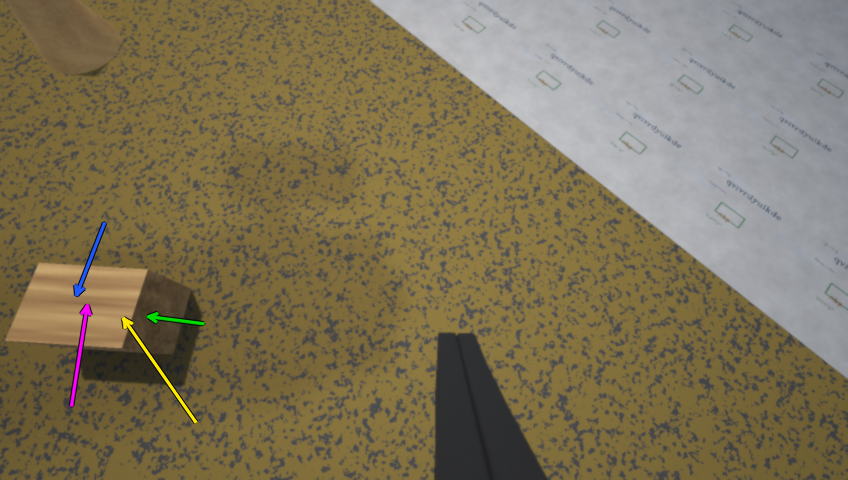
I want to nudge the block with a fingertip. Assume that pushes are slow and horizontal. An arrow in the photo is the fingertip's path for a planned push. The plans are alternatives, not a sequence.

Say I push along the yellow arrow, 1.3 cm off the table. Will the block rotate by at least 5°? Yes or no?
Yes

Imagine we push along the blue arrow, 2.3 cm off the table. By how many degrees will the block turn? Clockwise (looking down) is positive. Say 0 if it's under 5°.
-47

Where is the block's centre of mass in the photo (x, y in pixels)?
(110, 311)
